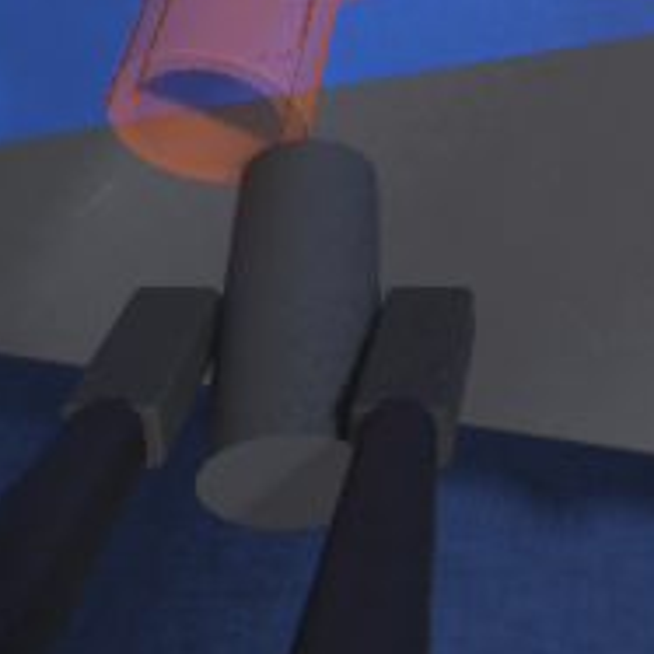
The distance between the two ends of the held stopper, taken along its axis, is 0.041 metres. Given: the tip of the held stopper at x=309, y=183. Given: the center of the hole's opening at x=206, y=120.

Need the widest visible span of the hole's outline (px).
155

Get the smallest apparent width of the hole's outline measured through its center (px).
96

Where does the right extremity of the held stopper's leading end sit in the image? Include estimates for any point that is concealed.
x=376, y=191

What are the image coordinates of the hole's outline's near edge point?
x=217, y=71

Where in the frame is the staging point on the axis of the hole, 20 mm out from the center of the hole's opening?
x=167, y=252

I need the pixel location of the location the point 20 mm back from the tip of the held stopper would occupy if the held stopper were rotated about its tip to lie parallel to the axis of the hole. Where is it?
x=280, y=316

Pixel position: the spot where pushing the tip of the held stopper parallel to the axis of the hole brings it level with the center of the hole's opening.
x=312, y=167

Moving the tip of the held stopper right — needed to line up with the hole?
No

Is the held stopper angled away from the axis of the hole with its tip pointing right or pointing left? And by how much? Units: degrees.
7° left

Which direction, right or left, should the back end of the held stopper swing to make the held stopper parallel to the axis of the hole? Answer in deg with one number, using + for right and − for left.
-7

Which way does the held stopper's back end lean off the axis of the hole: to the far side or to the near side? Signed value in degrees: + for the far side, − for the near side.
-3

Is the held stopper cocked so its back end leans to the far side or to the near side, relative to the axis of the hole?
Near side

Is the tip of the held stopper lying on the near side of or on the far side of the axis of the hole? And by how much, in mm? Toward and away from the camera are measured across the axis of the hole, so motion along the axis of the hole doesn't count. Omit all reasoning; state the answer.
4.7 mm to the far side

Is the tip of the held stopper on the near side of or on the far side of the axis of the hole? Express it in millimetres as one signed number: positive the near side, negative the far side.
-4.7
